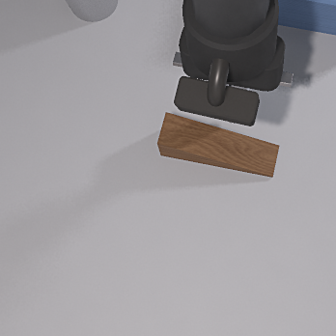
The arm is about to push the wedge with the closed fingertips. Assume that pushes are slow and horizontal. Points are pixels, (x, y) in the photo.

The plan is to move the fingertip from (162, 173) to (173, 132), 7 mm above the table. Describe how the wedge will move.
It slides, and turns clockwise by about 30° (seen from above).

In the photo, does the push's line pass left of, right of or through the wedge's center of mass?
Left of it
